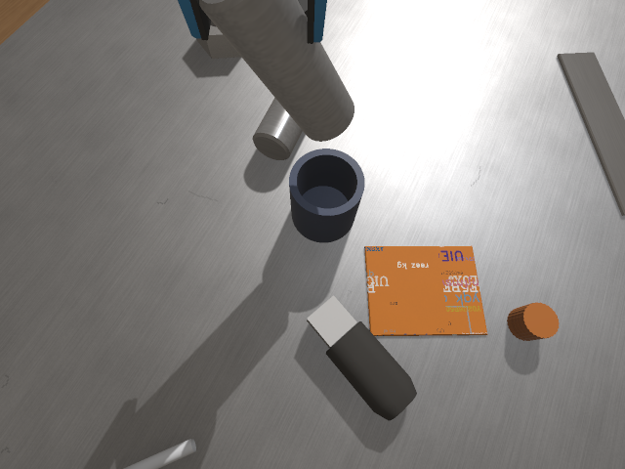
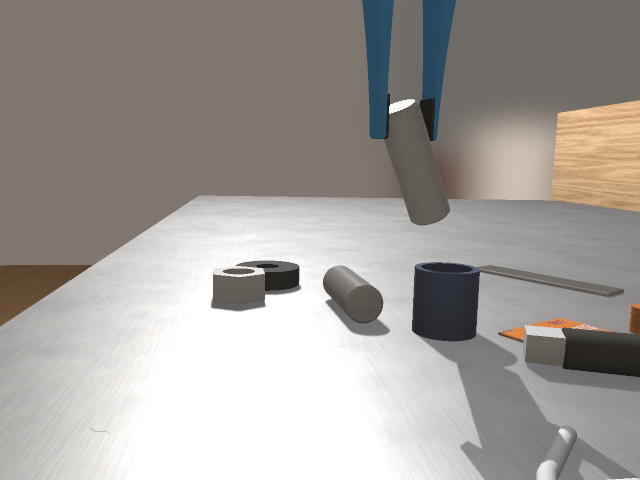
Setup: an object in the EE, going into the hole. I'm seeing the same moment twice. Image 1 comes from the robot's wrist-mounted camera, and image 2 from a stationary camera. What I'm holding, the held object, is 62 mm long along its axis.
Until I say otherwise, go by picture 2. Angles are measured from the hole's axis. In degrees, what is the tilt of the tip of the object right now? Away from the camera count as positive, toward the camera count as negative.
+20°
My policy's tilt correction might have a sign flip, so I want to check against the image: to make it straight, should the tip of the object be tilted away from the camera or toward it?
The tip should be tilted toward the camera.
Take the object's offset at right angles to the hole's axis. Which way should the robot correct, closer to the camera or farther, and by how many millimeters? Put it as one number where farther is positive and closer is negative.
-8.7 mm
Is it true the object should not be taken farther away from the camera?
Yes
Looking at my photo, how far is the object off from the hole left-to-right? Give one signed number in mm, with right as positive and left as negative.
-9.6 mm
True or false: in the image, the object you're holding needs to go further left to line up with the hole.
False
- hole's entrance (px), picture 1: (327, 180)
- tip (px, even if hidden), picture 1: (329, 118)
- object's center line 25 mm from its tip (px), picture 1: (299, 74)
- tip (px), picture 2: (430, 216)
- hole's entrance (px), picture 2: (447, 267)
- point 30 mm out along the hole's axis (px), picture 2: (450, 210)
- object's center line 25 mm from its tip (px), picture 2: (417, 174)
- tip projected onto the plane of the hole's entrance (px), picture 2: (428, 263)
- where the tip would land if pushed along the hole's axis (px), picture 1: (325, 155)
